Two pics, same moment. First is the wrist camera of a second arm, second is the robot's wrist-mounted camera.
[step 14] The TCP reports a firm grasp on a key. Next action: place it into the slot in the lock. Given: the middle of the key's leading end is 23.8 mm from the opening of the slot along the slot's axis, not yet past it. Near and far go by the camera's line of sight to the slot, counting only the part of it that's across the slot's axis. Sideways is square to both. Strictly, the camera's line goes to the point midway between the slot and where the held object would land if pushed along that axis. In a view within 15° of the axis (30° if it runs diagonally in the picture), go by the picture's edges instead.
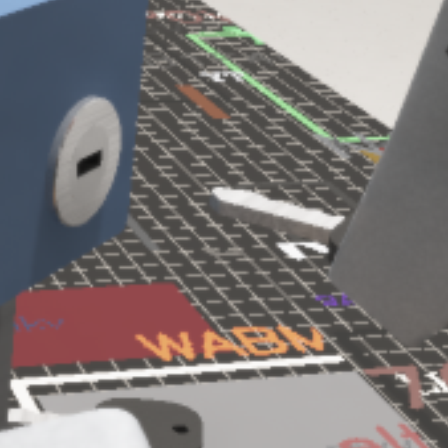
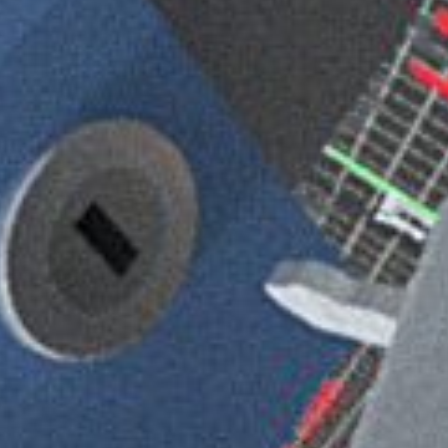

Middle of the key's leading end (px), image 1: [213, 195]
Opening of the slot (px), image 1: [89, 163]
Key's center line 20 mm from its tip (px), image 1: [324, 225]
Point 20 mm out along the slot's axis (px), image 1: [191, 190]
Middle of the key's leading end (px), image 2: [278, 281]
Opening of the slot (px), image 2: [107, 239]
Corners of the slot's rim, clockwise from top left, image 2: [93, 198], [140, 251], [120, 279], [72, 226]
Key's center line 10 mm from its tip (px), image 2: [362, 304]
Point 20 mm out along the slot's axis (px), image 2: [251, 280]
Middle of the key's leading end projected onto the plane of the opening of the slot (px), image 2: [104, 231]
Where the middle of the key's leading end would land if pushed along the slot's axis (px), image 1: [91, 163]

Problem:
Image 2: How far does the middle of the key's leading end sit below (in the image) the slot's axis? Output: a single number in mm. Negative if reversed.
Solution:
-0.6

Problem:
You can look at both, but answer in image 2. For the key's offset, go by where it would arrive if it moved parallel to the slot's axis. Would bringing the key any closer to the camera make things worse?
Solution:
Yes

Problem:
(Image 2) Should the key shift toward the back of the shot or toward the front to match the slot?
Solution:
Toward the back

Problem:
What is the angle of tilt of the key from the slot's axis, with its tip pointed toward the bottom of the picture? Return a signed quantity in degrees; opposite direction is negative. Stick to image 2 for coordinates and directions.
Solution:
0
